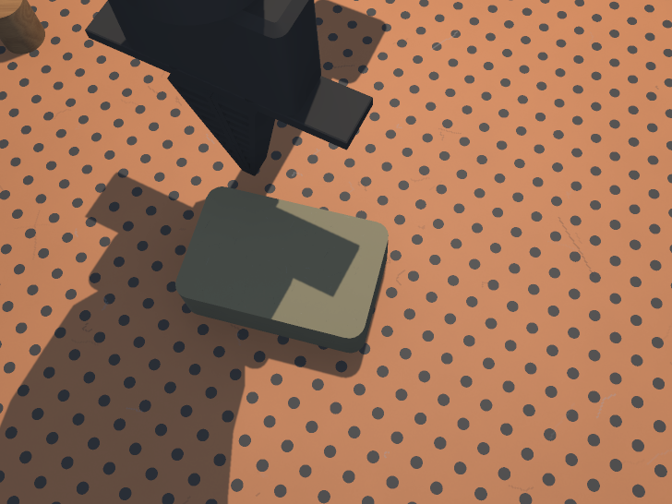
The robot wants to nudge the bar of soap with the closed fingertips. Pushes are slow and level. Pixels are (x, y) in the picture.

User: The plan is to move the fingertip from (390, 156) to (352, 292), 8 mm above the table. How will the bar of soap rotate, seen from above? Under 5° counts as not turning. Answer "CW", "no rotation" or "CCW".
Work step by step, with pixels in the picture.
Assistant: In the picture, it goes mostly down.
The center of mass is at (285, 269).
The push's line passes right of the center of mass.
Pushing down, right of the center of mass, turns it clockwise.
Answer: CW
